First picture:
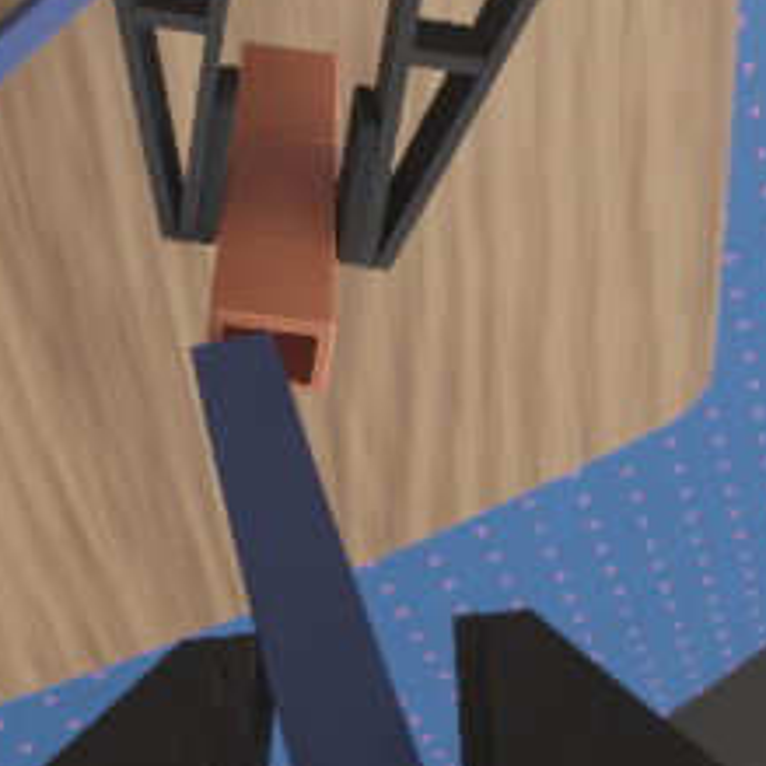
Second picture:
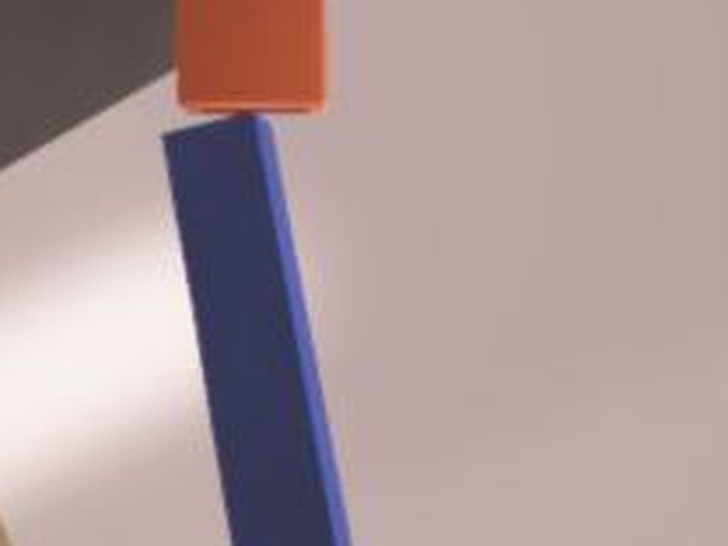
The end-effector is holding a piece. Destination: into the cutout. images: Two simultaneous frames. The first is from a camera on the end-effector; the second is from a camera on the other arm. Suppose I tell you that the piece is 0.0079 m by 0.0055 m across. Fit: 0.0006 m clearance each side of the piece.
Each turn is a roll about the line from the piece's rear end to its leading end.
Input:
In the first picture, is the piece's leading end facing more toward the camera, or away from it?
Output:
away
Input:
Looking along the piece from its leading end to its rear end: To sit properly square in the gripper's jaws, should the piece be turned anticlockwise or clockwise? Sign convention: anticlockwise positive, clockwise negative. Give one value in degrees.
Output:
-2
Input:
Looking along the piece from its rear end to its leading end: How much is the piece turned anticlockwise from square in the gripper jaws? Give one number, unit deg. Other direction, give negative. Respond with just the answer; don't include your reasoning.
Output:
-2
